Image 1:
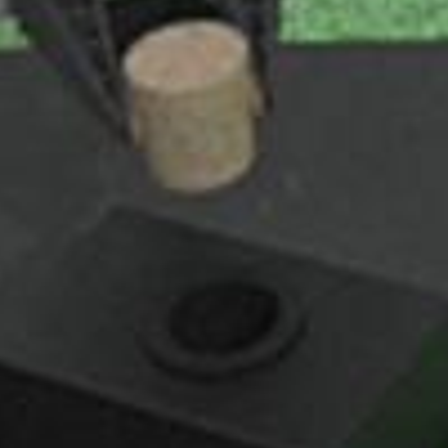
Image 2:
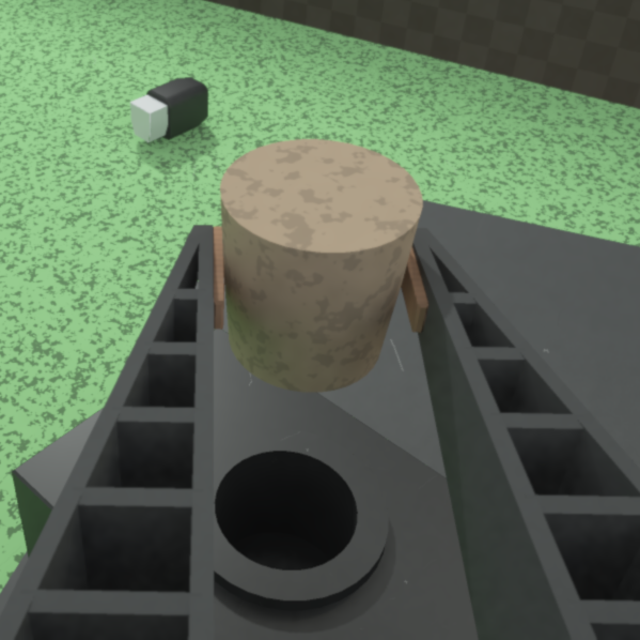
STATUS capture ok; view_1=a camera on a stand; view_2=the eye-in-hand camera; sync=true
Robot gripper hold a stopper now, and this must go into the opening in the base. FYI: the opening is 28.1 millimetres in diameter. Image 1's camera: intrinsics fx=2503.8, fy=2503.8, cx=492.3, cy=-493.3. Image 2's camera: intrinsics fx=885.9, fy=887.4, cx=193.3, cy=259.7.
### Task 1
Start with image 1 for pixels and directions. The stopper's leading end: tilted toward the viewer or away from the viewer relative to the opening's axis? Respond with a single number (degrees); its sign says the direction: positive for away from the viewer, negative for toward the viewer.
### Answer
0
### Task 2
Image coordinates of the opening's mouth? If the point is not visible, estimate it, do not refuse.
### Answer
(224, 316)
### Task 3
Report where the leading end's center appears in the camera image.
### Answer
(201, 158)
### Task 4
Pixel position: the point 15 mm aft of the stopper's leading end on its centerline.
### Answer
(193, 105)
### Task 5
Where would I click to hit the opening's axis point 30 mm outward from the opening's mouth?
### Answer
(209, 214)
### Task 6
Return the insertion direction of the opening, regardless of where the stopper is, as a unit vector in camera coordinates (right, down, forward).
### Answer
[0.08, 0.93, 0.35]
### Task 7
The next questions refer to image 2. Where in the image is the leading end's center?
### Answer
(304, 336)
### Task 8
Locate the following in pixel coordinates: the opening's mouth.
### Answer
(285, 506)
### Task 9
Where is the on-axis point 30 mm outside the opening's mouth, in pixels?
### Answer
(296, 402)
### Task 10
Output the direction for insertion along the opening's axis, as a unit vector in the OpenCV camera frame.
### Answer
[0.00, 0.78, 0.62]
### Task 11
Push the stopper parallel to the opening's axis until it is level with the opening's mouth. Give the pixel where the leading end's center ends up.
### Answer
(285, 507)
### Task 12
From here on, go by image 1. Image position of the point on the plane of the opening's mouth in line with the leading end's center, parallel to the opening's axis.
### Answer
(224, 315)
